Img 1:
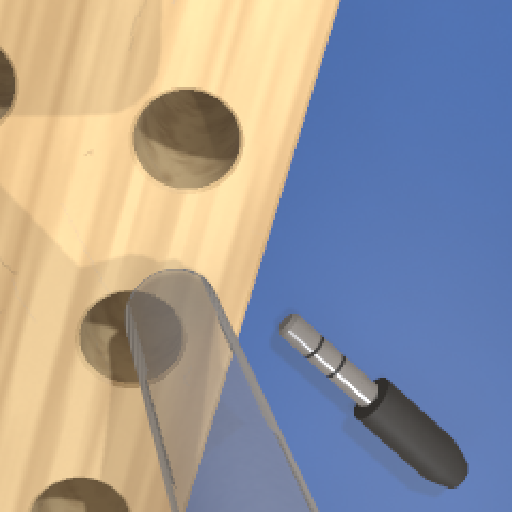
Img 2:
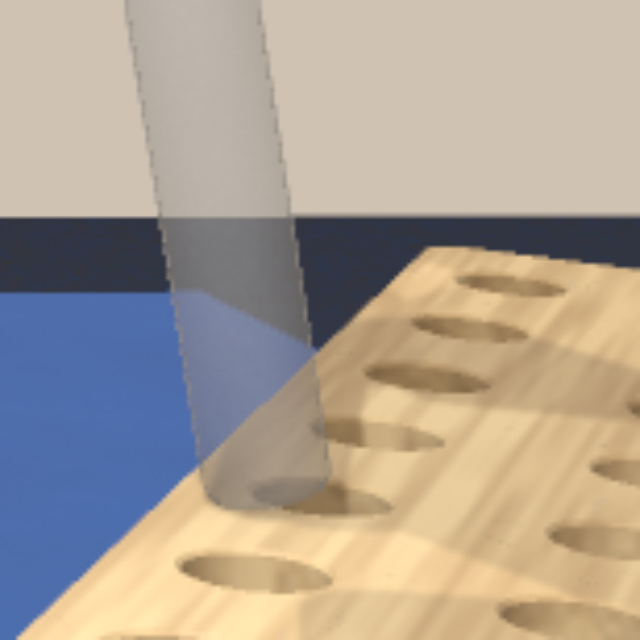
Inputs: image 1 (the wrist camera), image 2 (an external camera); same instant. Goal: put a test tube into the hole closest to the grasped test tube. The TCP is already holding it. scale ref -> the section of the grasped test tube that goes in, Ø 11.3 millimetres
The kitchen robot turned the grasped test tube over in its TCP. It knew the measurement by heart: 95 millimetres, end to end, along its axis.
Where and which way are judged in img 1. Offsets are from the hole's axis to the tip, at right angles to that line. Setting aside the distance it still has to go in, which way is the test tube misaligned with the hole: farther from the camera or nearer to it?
Nearer

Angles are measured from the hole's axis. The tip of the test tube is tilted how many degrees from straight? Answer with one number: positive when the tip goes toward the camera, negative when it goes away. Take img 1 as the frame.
-8°

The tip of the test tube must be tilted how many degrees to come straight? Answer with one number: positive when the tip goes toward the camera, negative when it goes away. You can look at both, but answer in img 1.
+8°

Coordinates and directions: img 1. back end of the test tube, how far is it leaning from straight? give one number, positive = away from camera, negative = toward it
-8°

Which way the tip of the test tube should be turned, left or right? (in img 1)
It should be turned to the right.

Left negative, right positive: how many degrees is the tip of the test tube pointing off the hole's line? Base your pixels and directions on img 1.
-13°

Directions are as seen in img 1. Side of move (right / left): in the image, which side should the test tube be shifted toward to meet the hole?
Left

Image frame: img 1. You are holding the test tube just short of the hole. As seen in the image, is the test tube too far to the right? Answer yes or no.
Yes

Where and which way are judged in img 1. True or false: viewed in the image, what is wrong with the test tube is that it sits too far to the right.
True
